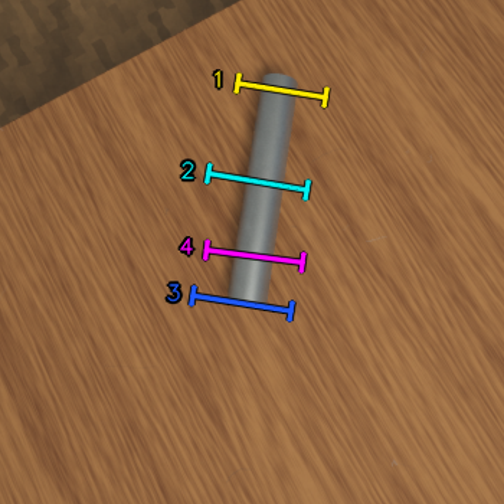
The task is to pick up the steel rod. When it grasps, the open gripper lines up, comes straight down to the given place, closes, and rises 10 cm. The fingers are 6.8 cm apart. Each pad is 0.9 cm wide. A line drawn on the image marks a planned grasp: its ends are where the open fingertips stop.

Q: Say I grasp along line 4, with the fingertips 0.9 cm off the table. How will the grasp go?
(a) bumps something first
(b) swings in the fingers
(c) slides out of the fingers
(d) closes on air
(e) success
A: b
